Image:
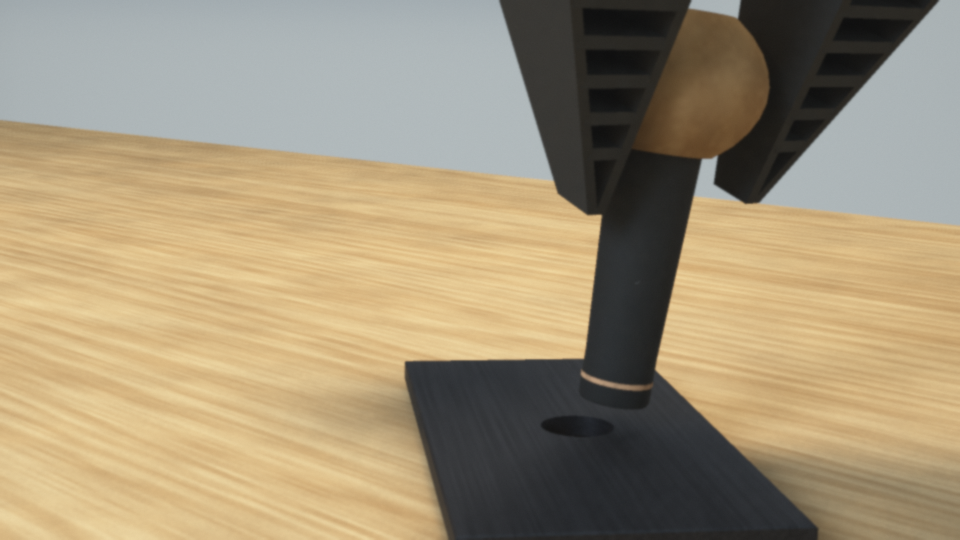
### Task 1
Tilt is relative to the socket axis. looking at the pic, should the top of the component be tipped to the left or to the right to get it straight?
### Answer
left
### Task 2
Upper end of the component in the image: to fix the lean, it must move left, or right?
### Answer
left
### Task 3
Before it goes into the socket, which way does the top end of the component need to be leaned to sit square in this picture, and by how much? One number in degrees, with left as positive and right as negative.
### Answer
7.5°
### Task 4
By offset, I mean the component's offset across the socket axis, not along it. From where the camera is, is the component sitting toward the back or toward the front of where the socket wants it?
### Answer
back
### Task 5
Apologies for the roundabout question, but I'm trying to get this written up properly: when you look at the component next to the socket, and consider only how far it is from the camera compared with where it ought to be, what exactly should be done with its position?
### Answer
Move it closer to the camera
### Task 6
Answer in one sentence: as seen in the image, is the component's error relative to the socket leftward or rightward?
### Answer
Its error is rightward.
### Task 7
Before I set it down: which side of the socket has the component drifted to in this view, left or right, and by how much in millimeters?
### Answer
Right, 6.8 millimeters
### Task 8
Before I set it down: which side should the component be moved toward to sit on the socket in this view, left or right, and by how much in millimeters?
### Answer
Left, 6.8 millimeters
